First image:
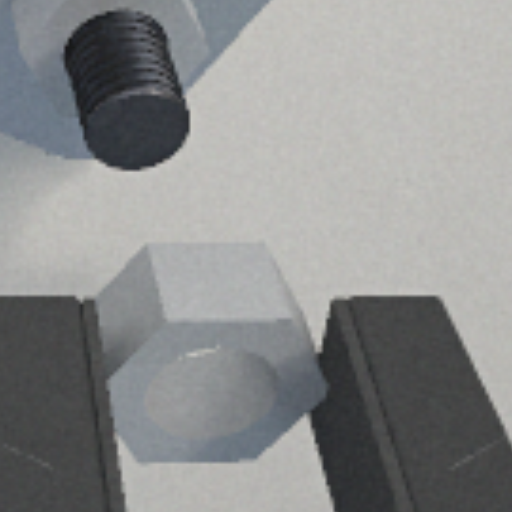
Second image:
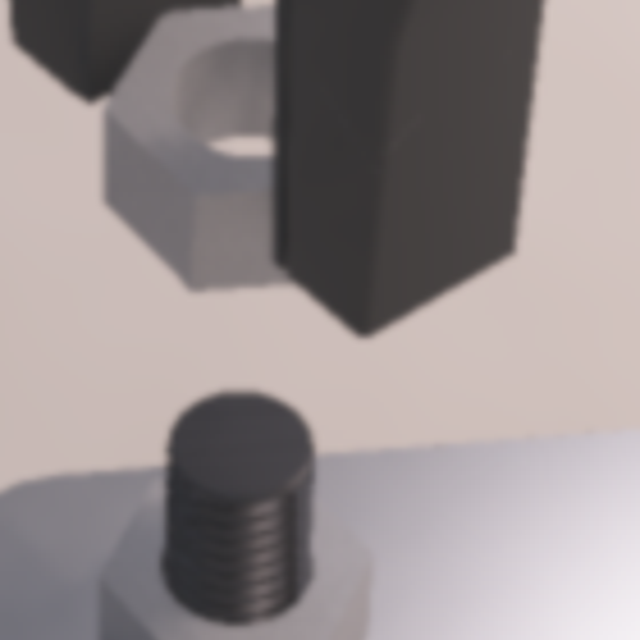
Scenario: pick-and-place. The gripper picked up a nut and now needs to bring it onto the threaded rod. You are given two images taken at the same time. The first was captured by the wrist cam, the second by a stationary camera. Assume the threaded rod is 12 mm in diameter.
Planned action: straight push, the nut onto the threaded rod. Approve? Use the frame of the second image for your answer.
Yes. It's lined up and straight, so guide it straight on.
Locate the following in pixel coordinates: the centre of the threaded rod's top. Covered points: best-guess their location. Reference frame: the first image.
(138, 132)
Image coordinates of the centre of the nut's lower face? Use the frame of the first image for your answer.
(189, 313)
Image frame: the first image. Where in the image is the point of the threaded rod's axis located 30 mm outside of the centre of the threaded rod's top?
(195, 334)
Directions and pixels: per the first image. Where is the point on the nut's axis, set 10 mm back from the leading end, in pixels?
(211, 392)
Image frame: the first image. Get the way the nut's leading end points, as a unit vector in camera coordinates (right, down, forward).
[-0.05, -0.62, 0.79]
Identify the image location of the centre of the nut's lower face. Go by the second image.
(250, 195)
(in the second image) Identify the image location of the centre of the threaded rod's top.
(241, 442)
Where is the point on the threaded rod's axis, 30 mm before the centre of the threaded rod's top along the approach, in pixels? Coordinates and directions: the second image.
(251, 169)
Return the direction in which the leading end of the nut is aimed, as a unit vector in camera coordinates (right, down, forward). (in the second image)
[-0.02, 0.81, 0.58]
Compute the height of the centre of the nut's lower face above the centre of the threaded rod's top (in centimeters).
2.73
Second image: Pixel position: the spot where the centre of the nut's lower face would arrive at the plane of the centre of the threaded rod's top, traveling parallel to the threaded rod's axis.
(241, 442)
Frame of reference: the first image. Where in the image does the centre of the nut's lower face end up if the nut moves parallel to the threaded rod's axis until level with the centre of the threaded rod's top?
(138, 132)
